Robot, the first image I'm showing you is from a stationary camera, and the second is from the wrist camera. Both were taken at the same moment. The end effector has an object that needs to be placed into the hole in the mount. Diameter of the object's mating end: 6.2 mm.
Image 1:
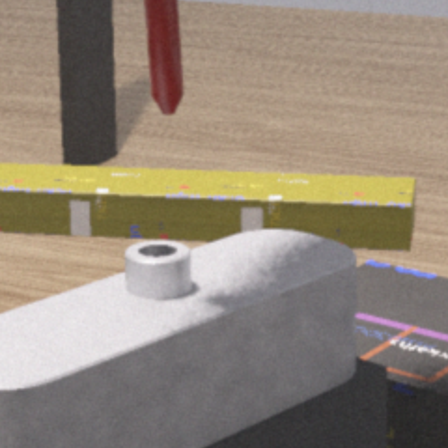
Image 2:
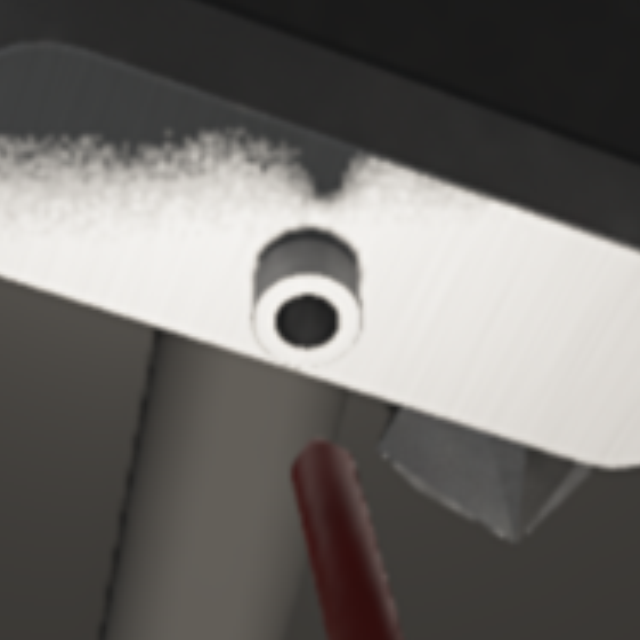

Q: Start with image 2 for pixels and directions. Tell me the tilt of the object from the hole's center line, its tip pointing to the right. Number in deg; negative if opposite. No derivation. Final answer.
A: -7
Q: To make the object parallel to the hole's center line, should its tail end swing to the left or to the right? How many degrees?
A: left, 7°
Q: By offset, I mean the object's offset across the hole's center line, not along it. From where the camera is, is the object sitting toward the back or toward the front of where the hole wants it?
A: front
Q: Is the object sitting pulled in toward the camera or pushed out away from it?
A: Pulled in toward the camera, 3 mm.
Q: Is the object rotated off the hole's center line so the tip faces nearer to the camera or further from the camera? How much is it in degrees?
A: 0°
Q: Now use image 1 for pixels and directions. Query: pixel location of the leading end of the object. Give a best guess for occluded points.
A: (168,112)
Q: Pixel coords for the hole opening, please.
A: (157,250)
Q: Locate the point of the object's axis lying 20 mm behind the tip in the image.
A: (161,10)
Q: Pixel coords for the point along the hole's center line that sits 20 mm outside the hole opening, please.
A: (155,150)
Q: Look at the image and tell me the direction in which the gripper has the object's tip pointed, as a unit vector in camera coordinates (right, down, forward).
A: [0.08, 0.92, 0.38]
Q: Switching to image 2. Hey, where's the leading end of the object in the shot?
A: (316,447)
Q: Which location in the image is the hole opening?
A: (307,321)
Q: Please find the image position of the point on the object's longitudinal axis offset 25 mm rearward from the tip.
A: (361,623)
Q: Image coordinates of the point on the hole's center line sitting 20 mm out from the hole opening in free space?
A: (311,427)
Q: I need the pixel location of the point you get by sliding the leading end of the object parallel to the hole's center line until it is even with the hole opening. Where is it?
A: (310,298)
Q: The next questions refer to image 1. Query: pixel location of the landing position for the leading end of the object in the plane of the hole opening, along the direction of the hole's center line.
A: (171,253)
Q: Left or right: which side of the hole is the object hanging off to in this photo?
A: right
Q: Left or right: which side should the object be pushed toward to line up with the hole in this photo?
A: left
